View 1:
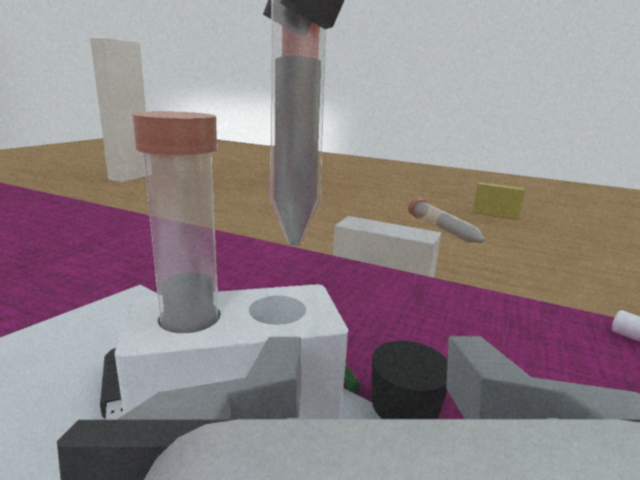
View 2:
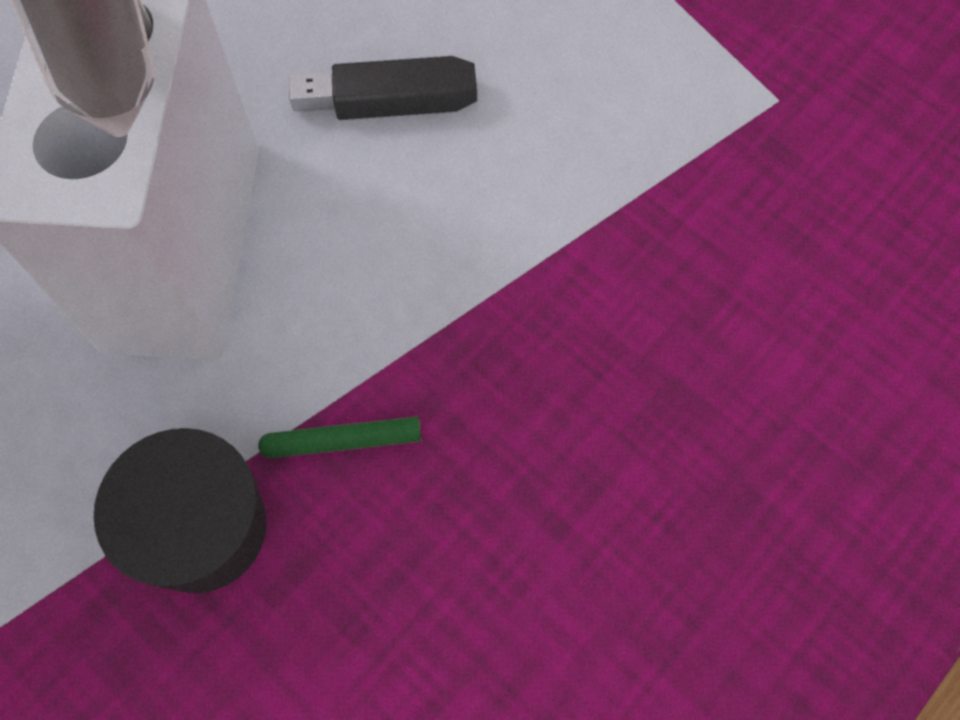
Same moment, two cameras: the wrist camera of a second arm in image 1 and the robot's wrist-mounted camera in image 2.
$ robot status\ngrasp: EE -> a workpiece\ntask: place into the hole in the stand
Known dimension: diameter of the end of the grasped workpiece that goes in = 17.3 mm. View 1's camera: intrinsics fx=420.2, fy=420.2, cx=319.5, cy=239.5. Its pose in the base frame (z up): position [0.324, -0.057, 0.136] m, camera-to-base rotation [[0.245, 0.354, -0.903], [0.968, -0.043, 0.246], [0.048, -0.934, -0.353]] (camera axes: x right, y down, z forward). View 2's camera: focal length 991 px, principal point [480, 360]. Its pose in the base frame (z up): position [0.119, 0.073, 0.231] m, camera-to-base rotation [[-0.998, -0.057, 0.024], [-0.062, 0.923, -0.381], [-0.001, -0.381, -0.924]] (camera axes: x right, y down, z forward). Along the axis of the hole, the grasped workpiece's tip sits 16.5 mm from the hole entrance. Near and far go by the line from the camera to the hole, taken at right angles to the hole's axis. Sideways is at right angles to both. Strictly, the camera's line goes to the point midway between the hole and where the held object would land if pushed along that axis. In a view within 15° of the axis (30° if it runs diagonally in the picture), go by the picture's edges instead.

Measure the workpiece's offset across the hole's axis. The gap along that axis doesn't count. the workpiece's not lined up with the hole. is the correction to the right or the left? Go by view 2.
to the left

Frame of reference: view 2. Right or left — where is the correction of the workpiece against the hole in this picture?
Left

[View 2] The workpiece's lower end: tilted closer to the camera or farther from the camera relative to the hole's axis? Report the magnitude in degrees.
farther, 6 degrees

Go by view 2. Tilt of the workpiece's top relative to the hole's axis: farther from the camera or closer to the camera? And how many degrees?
closer, 6 degrees

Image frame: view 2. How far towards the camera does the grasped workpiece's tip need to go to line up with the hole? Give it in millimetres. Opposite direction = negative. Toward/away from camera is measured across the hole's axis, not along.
-15.3

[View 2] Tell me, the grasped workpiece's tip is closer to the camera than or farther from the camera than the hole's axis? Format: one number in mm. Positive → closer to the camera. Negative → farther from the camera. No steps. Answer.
15.3
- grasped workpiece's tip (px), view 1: [294, 244]
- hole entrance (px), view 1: [277, 309]
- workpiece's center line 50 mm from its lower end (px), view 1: [297, 93]
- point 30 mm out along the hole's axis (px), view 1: [278, 221]
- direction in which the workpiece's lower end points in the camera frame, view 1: [-0.03, 0.98, 0.21]
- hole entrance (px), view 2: [80, 139]
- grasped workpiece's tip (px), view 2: [118, 126]
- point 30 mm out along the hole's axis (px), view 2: [14, 35]
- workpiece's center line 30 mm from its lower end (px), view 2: [80, 14]
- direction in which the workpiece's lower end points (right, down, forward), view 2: [-0.15, 0.35, 0.93]
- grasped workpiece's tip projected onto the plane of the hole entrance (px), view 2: [147, 177]
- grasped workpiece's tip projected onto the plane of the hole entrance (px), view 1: [293, 286]

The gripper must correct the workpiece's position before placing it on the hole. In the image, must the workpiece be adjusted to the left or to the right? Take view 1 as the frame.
To the left
